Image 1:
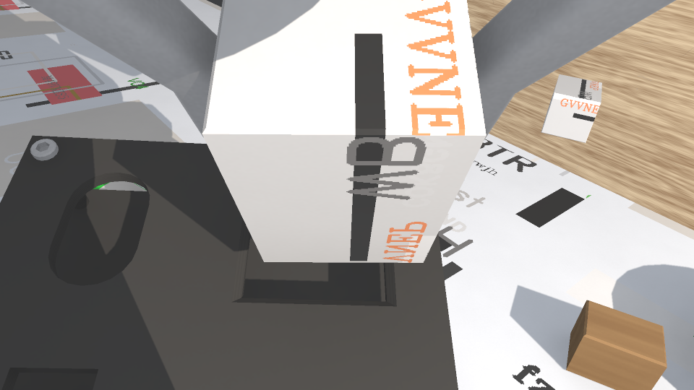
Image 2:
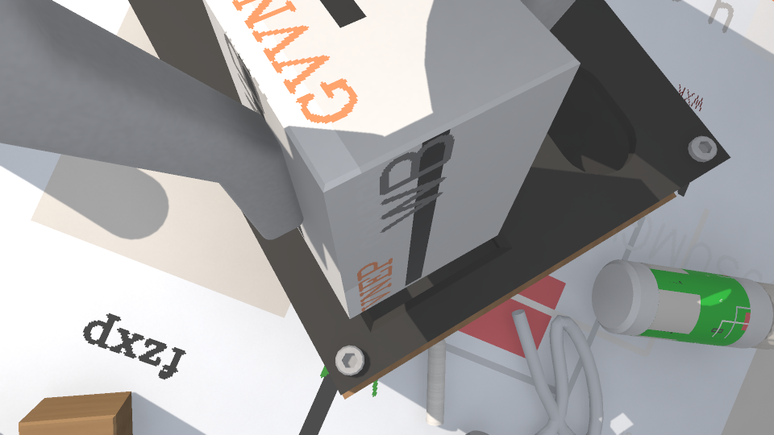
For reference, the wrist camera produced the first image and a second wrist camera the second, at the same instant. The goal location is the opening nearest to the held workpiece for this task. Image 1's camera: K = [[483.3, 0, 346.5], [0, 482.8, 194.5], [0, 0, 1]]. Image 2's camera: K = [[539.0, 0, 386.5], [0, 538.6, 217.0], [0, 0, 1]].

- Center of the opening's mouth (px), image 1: (317, 232)
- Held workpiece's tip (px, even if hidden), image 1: (344, 191)
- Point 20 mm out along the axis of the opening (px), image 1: (319, 188)
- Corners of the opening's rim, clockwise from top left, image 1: (255, 175), (381, 180), (388, 298), (240, 294)
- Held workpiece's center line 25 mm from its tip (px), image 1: (344, 133)
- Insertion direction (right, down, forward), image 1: [-0.08, 0.56, 0.82]
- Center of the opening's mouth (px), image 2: (400, 219)
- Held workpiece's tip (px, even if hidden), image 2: (382, 209)
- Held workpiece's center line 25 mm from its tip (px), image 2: (382, 142)
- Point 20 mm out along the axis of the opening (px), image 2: (405, 193)
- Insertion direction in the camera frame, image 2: [-0.02, 0.27, 0.96]
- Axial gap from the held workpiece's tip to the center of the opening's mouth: 18.8 mm
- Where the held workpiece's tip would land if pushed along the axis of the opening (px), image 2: (381, 231)
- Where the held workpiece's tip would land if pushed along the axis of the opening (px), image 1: (338, 232)
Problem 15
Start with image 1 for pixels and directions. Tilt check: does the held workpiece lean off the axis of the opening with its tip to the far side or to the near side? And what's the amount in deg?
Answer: Far side, 9°
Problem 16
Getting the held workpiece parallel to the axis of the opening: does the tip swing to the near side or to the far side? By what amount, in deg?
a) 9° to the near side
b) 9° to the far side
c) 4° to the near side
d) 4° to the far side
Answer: a
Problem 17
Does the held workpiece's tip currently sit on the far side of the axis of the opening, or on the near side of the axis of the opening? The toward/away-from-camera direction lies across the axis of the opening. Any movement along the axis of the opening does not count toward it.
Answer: Far side
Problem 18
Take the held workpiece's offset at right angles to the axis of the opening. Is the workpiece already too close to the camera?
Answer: No
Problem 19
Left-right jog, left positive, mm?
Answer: 5.6 mm
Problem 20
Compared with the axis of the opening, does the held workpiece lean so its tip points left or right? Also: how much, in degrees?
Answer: Right, 4°
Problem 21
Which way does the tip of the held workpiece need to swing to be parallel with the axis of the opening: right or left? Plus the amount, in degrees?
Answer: Left, 4°
